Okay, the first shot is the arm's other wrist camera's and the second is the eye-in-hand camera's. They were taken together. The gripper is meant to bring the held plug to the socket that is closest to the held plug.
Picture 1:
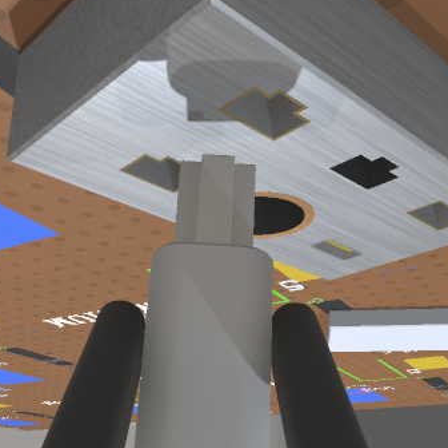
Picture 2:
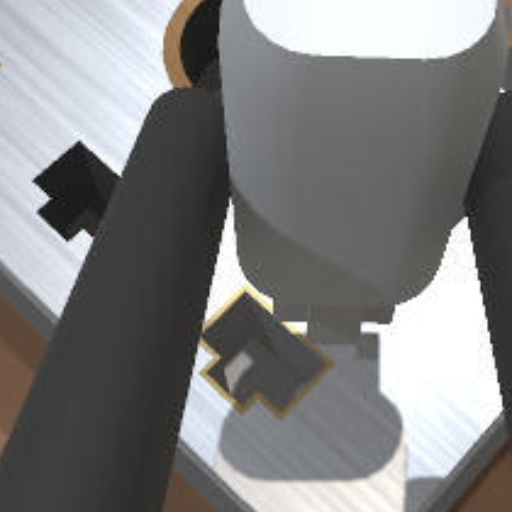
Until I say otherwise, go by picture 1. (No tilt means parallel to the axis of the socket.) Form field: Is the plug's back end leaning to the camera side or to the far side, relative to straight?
The back end leans 2.3° to the camera side.
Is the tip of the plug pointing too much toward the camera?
No
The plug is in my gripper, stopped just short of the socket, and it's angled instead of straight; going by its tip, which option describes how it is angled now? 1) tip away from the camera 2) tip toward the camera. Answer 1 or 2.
1
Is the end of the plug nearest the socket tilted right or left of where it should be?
right
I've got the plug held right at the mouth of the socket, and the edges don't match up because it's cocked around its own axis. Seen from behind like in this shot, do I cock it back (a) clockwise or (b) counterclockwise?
a
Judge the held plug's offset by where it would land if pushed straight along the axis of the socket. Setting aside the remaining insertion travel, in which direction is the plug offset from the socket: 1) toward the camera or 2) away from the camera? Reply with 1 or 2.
2
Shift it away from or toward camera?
Toward
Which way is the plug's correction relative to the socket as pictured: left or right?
Right
